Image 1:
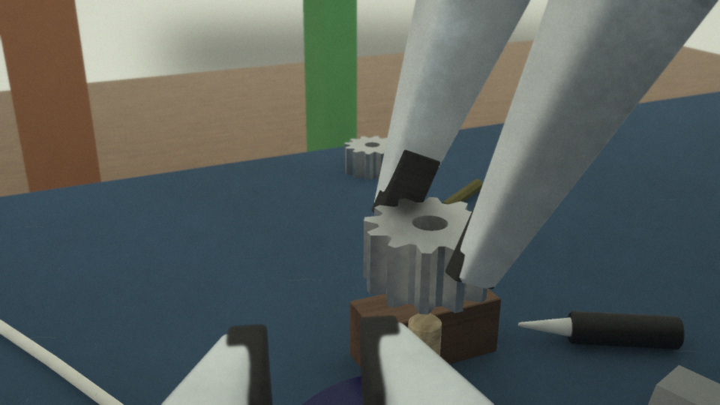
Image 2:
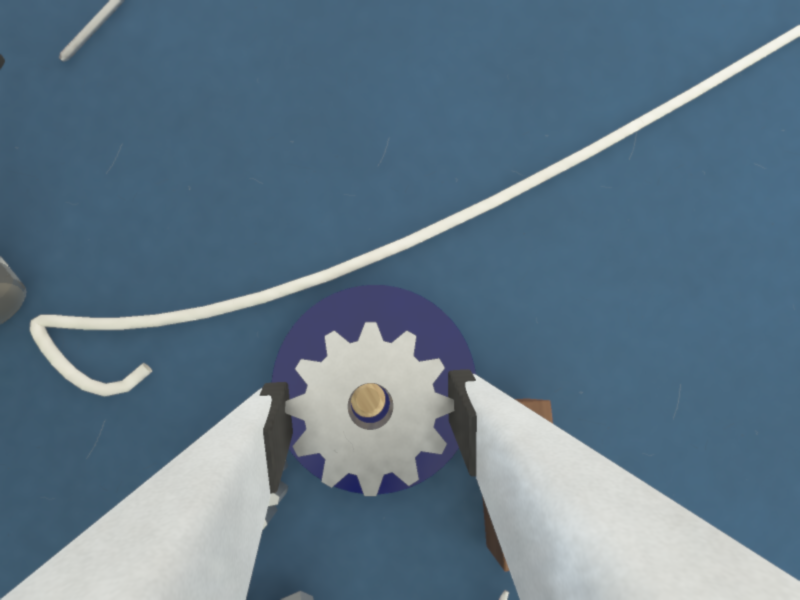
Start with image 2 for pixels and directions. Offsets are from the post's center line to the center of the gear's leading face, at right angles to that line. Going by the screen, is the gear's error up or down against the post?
The error is down on the screen.
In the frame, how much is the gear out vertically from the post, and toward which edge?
0.7 mm, toward the bottom edge
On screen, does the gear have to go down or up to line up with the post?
Up
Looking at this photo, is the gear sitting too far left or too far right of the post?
It's sitting too far right.
